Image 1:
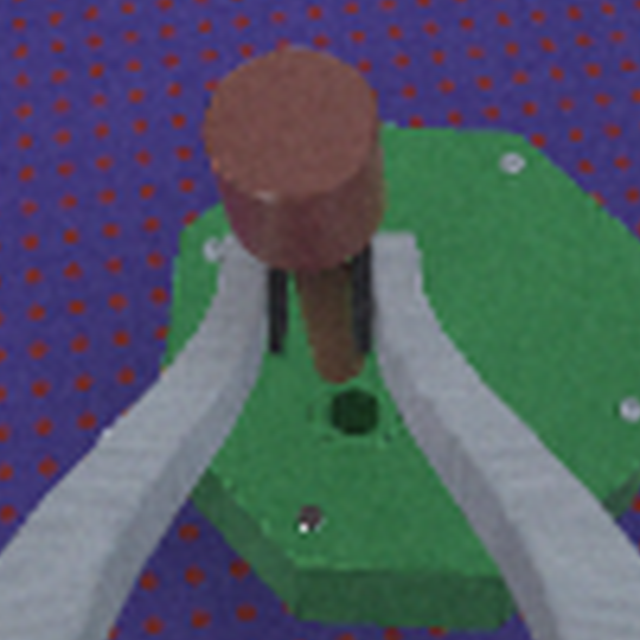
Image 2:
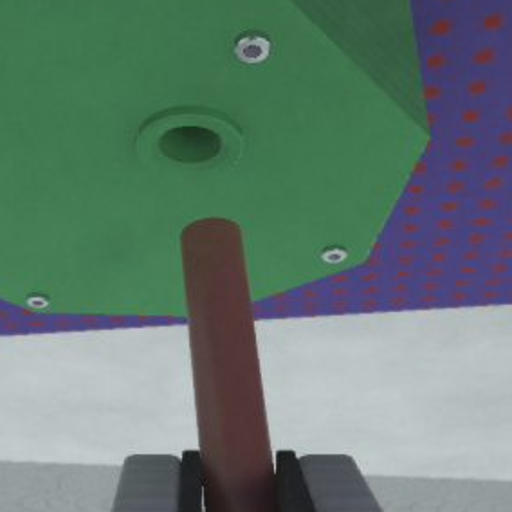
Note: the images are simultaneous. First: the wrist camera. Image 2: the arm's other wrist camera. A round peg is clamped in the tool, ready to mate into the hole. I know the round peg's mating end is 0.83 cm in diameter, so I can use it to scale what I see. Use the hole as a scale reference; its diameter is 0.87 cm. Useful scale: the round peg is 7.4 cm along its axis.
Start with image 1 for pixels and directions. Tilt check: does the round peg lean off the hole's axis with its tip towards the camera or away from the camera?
away

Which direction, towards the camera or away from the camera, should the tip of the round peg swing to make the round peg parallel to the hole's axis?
towards

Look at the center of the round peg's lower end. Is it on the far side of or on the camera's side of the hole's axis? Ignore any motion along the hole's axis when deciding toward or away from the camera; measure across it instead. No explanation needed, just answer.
far side

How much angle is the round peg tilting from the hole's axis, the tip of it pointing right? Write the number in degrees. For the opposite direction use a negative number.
+5

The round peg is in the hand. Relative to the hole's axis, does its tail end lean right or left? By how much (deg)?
5 degrees left
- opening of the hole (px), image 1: (355, 409)
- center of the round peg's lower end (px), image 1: (338, 359)
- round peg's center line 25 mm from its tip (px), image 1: (326, 295)
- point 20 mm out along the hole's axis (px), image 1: (358, 356)
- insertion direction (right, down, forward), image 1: [0.00, 0.50, 0.87]
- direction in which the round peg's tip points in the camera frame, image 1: [0.09, 0.43, 0.90]
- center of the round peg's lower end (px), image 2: (210, 235)
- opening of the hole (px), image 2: (190, 150)
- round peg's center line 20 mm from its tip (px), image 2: (226, 371)
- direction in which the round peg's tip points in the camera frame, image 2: [-0.09, -0.86, 0.50]
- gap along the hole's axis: 11.0 mm
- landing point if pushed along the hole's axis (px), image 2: (210, 167)
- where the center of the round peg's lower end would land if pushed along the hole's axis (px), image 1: (338, 388)

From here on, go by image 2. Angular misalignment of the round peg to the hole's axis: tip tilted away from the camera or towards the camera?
away
